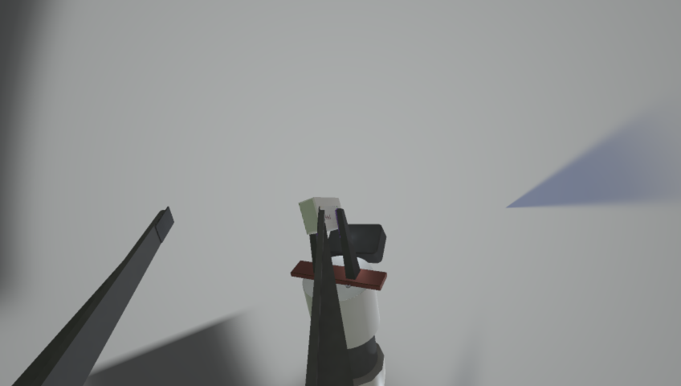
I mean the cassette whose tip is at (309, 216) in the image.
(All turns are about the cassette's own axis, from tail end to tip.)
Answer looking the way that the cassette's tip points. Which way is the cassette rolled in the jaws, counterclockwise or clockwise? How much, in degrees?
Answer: clockwise, 21 degrees
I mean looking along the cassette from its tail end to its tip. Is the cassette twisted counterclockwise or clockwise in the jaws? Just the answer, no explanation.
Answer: clockwise
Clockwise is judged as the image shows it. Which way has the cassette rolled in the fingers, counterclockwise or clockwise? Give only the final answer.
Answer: counterclockwise
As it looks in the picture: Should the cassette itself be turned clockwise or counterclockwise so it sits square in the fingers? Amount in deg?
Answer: clockwise, 21 degrees
